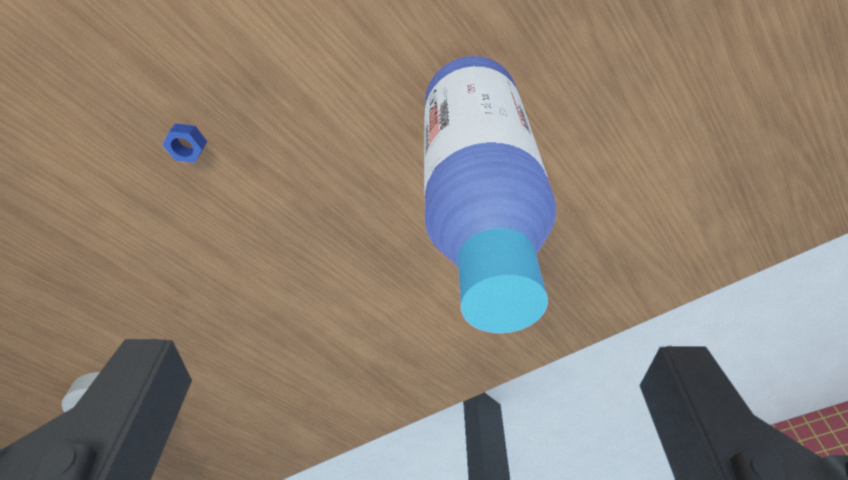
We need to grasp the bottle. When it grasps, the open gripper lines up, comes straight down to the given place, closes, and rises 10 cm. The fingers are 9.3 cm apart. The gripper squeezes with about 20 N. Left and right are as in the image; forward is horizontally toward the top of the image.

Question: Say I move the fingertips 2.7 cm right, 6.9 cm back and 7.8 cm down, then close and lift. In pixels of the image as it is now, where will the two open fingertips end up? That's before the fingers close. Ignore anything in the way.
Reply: (372, 302) and (598, 305)

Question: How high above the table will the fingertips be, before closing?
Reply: 12.4 cm

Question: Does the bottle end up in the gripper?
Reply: No

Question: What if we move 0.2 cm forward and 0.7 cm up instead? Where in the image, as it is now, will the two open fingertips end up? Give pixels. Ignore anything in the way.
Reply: (165, 385) and (664, 391)

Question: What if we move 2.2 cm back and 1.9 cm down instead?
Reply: (237, 350) and (598, 354)

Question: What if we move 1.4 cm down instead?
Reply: (207, 307) and (626, 312)

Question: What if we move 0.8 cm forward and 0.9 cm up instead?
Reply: (150, 375) and (678, 381)

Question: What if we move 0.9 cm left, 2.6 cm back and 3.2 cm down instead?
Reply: (223, 319) and (550, 324)

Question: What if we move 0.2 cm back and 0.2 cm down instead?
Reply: (190, 357) and (641, 363)
